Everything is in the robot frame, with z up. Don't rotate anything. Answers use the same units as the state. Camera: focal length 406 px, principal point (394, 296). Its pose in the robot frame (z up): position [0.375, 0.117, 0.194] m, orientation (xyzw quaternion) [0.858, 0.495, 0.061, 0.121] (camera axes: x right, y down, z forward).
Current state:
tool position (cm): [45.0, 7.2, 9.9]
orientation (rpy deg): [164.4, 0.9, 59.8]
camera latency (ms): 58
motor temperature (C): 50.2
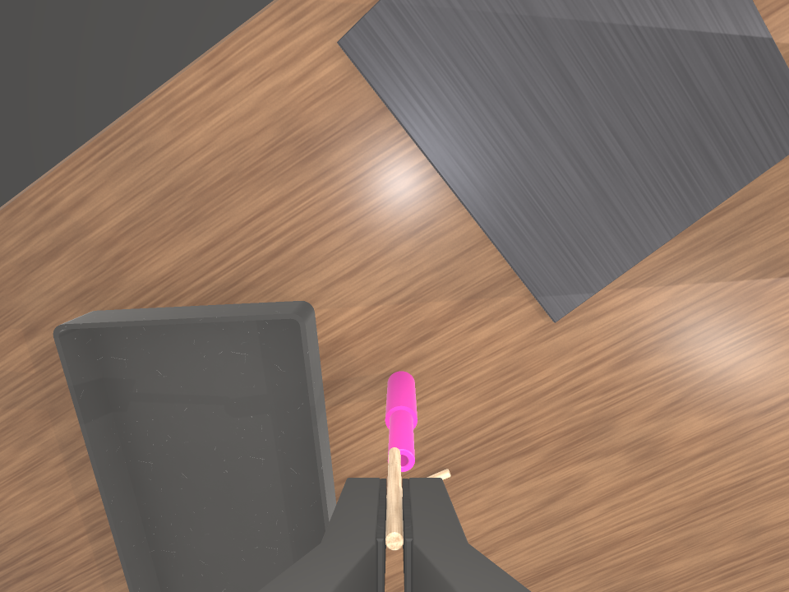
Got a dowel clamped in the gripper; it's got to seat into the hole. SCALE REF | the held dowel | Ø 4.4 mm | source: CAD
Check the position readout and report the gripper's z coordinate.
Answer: 9.9 cm
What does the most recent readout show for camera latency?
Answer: 58 ms
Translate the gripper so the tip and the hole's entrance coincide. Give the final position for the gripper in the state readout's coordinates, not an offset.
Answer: [45.5, 7.2, 9.8]
